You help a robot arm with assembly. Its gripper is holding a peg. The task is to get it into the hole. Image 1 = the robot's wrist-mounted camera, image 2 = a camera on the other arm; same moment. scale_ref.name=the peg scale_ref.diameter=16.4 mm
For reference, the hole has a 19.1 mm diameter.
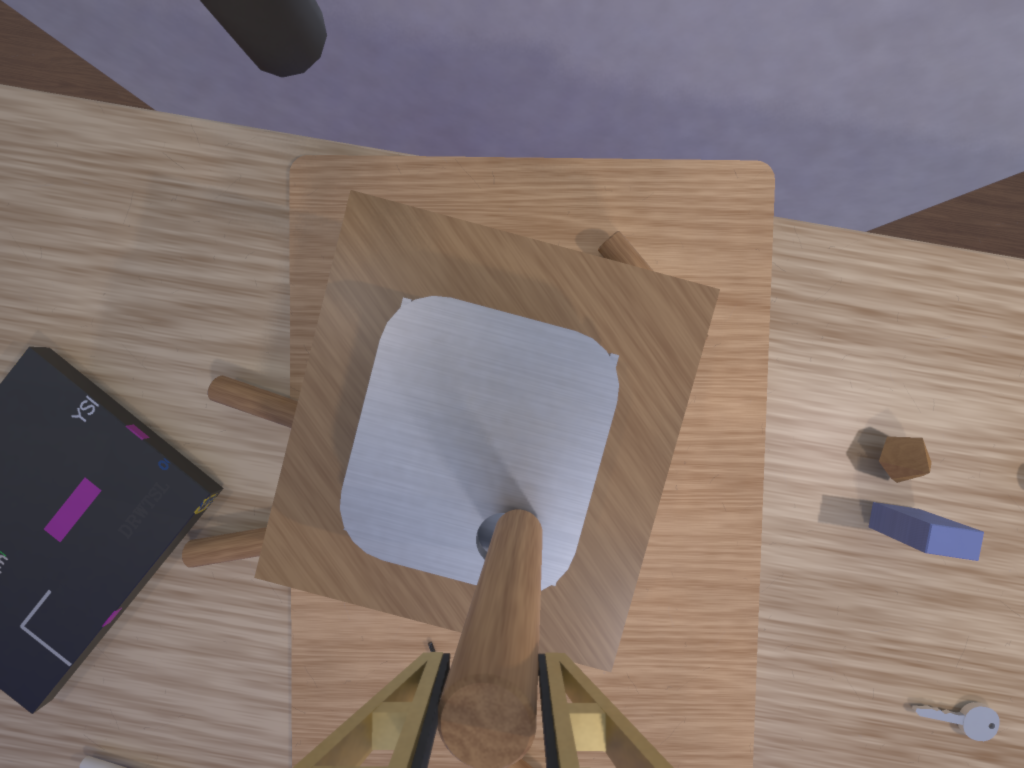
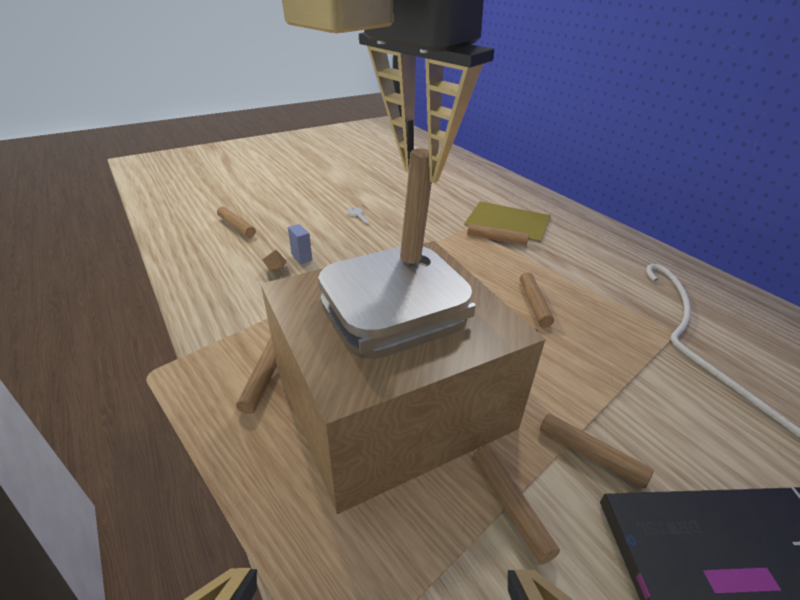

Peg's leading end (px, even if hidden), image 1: (518, 532)
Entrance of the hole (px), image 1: (503, 540)
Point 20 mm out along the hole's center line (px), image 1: (501, 565)
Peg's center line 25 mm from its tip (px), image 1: (513, 565)
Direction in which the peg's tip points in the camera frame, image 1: [0.08, -0.05, 1.00]
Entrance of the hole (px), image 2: (418, 261)
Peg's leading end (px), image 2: (410, 258)
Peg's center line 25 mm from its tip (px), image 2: (413, 229)
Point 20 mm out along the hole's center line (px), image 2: (419, 238)
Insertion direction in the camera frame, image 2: [-0.02, 0.80, 0.61]
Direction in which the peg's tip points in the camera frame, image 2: [-0.08, 0.76, 0.64]
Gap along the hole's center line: 2 mm
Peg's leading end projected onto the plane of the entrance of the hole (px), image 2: (410, 259)
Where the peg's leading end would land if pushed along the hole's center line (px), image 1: (518, 530)
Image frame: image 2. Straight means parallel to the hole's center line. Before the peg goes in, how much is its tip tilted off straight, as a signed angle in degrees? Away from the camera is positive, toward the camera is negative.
+2°
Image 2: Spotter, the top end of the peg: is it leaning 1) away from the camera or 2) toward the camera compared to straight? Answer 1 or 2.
2
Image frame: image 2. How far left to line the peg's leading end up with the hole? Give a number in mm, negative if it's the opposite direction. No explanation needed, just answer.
-6
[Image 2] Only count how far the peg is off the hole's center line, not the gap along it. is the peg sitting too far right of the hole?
no
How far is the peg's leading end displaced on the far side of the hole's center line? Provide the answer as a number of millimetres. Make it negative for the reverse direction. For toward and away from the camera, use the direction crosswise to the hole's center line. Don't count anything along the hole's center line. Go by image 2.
+1
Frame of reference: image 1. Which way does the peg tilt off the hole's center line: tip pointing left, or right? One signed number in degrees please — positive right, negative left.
+4
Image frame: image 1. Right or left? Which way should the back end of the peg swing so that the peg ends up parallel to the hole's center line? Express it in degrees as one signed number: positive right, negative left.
+4
